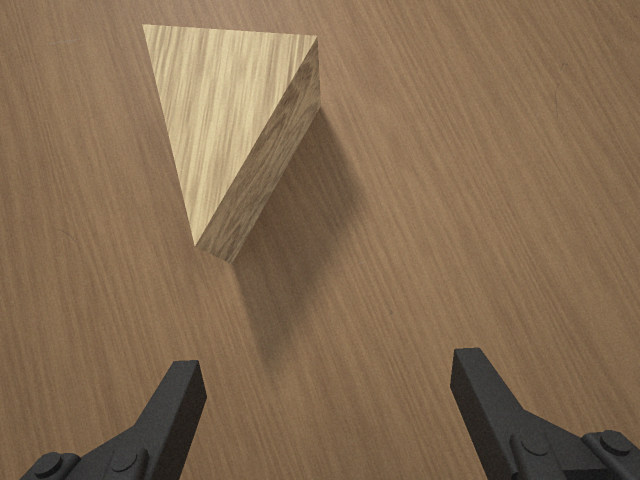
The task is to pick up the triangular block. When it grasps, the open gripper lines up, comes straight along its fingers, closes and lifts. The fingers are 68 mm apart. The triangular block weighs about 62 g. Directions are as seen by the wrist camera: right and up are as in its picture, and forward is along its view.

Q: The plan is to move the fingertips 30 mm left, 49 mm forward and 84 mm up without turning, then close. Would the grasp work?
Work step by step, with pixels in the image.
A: Open fingertips: (164, 125) and (334, 116)
Their height above the table: 19 mm
Way in: clear.
The fingers overlap it by 37 mm from their tips.
Width at the pads: 49 mm
Once gripped, the pads press on it about 20° from head-on.
Weight: about 62 g
Center of mass: (235, 128)
The pads can hold that.
Answer: Yes

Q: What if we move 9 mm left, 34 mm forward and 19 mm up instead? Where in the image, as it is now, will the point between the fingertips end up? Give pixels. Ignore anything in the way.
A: (301, 289)

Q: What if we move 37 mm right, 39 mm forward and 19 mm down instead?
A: (423, 389)
